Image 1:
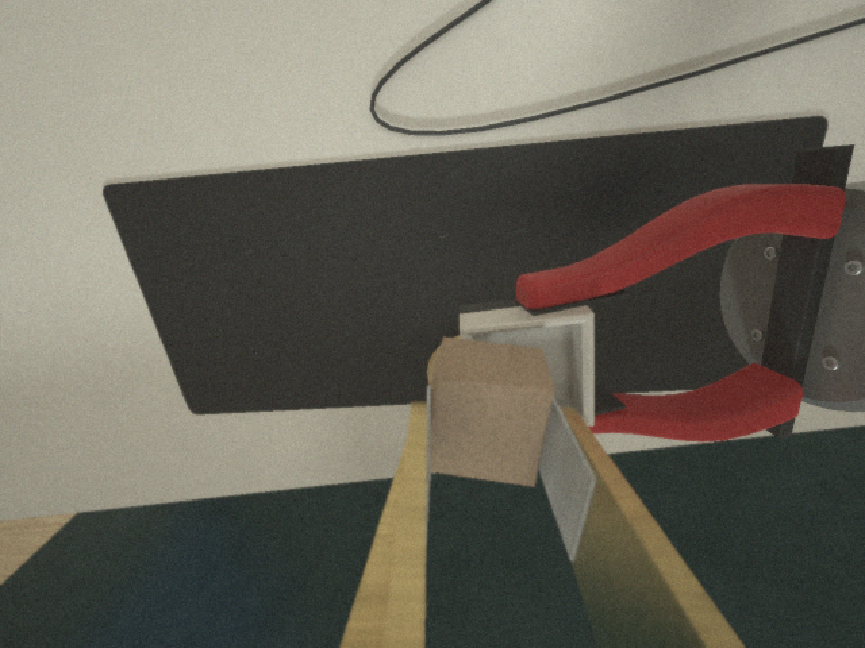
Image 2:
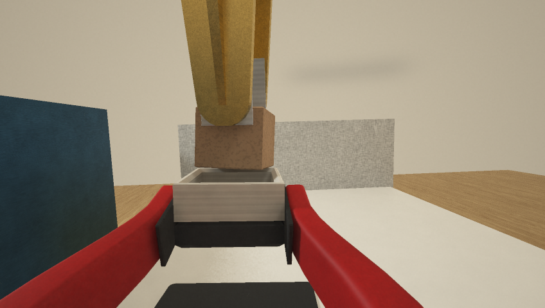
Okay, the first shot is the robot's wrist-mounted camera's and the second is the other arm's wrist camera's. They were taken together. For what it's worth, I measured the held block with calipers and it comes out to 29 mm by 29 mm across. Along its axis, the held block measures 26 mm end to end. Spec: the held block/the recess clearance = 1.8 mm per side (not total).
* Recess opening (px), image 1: (530, 379)
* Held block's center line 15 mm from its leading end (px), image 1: (486, 410)
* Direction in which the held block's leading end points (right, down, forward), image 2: [-0.03, 1.00, 0.04]
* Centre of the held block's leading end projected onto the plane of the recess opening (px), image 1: (486, 382)
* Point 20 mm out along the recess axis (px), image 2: (233, 126)
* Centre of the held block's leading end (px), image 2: (237, 166)
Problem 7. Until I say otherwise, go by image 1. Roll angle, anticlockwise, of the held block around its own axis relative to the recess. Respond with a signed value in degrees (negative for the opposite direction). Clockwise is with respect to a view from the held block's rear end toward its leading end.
-13
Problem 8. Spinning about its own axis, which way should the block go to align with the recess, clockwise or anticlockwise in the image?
It should go anticlockwise.
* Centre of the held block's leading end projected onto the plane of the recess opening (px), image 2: (237, 169)
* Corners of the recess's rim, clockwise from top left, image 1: (471, 337), (583, 324), (584, 419), (482, 428)
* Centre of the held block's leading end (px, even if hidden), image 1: (486, 384)
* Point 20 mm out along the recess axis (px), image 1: (542, 416)
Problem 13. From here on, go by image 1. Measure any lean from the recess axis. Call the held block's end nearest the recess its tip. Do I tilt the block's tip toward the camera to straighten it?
Yes.
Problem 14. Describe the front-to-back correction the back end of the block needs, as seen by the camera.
Leaning away from the camera
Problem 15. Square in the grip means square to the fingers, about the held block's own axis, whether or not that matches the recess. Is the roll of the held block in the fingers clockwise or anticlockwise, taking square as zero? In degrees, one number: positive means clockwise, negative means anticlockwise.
1
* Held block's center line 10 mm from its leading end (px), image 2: (238, 145)
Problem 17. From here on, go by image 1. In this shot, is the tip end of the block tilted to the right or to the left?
It's tilted to the right.
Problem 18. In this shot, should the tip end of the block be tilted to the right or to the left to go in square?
It should be tilted to the left.
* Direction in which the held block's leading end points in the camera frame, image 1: [0.12, -0.35, 0.93]
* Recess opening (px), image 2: (233, 174)
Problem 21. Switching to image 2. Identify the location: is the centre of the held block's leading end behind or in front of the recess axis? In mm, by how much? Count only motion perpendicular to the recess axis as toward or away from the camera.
13.4 mm behind
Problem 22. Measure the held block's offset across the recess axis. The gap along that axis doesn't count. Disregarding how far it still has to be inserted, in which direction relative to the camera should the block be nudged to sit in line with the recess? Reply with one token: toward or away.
toward
